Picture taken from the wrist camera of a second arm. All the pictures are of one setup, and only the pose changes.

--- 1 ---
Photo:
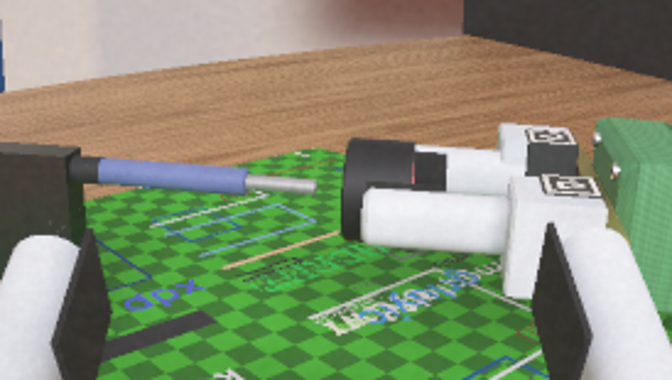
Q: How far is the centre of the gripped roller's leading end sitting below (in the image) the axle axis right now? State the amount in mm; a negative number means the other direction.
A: -0.4
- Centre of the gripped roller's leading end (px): (346, 189)
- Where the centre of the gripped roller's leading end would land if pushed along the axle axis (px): (315, 186)
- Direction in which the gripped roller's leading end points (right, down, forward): [-0.99, -0.07, 0.11]

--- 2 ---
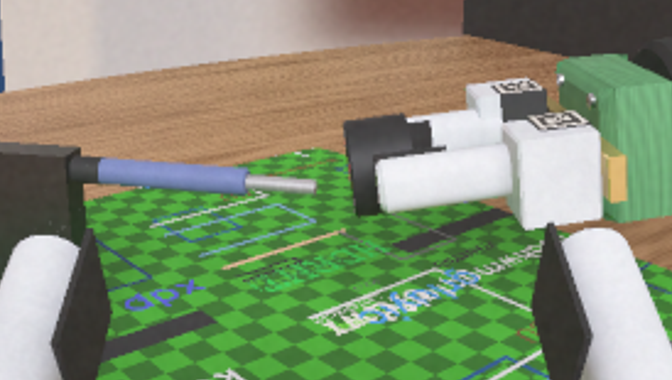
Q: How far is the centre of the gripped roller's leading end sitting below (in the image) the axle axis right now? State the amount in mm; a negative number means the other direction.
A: -6.7
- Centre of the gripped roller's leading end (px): (349, 169)
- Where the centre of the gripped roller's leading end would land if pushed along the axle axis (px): (326, 167)
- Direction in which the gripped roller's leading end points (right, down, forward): [-0.99, 0.14, 0.00]

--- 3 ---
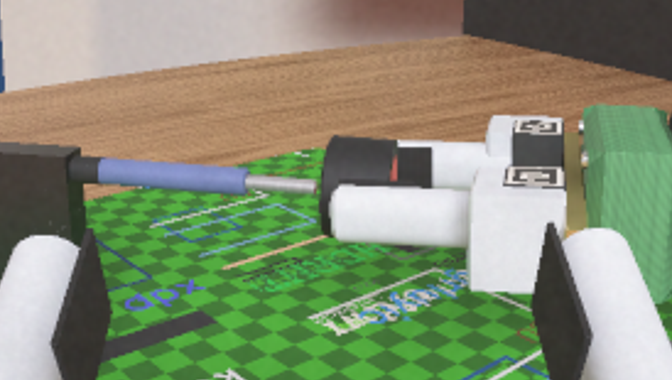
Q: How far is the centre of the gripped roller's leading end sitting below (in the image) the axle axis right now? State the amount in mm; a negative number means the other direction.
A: -0.9
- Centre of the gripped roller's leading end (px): (328, 186)
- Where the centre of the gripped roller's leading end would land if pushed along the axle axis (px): (317, 185)
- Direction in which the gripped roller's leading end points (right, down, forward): [-0.98, -0.09, 0.15]

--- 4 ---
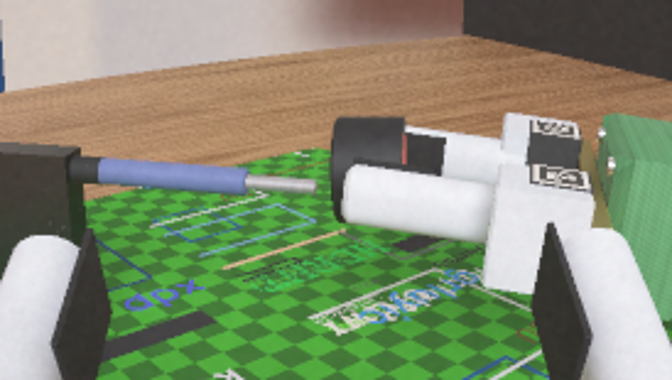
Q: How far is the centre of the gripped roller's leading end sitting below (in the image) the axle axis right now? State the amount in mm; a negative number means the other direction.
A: -6.2
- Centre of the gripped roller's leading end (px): (337, 169)
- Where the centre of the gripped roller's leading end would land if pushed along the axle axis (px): (312, 167)
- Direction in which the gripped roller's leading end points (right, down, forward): [-0.99, -0.01, 0.13]

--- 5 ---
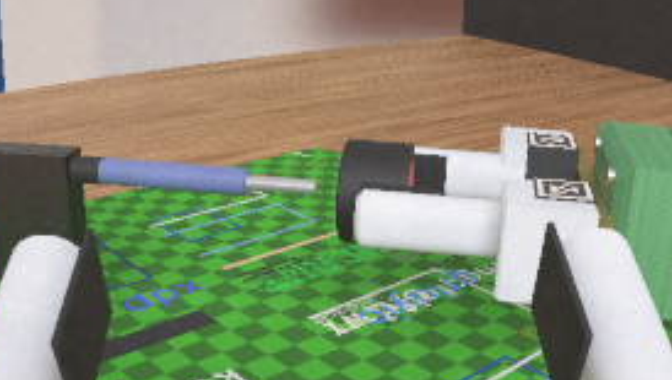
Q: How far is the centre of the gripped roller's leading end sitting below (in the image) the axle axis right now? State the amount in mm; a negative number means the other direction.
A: 0.0
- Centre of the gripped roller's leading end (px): (344, 190)
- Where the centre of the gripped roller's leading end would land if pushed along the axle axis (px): (316, 187)
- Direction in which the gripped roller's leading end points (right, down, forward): [-0.98, -0.09, 0.15]

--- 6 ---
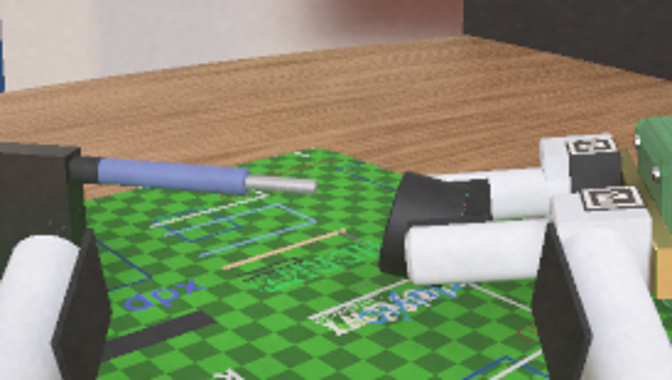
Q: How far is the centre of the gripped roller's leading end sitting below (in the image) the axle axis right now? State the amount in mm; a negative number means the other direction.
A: 8.3
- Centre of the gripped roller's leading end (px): (392, 220)
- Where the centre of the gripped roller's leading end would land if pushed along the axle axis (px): (312, 213)
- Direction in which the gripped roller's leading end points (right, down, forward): [-0.95, -0.26, 0.15]

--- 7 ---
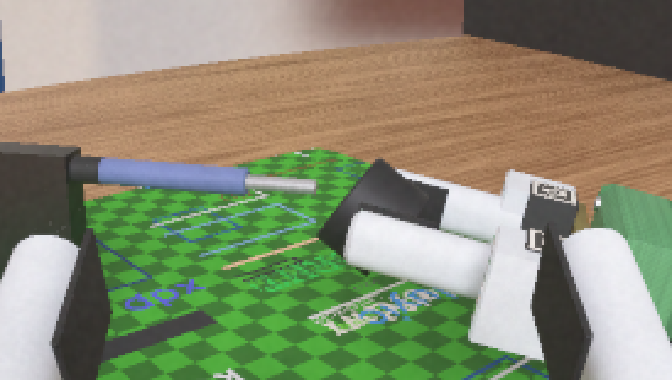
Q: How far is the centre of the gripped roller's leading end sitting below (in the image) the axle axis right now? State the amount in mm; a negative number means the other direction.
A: 1.9
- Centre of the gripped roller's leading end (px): (347, 196)
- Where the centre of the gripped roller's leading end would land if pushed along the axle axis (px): (317, 194)
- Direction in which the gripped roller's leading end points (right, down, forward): [-0.78, -0.62, 0.02]

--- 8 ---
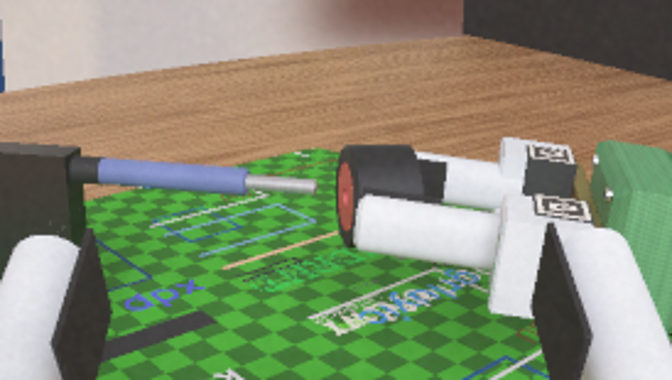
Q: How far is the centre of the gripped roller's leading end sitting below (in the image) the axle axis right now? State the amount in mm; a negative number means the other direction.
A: 2.1
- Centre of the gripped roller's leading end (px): (345, 196)
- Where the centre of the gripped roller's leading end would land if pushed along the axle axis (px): (315, 194)
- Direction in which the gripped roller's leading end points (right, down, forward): [-0.98, 0.03, -0.21]
